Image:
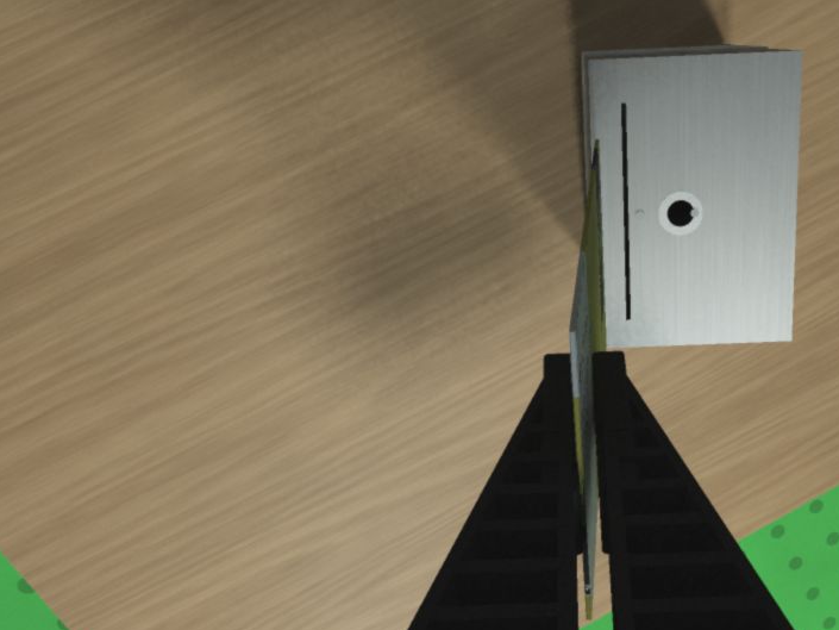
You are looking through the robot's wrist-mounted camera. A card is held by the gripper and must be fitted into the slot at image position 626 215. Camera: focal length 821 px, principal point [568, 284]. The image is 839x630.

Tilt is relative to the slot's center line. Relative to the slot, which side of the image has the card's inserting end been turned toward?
Right
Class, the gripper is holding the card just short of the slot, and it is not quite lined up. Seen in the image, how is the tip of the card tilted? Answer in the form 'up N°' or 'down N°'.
up 10°
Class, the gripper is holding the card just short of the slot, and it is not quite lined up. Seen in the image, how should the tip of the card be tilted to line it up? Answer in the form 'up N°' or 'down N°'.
down 10°
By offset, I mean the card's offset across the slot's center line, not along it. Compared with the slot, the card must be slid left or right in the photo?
Right
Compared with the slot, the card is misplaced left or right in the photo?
Left
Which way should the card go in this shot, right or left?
It should go right.
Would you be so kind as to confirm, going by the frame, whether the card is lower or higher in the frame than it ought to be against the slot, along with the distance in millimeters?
Lower, 6.4 mm
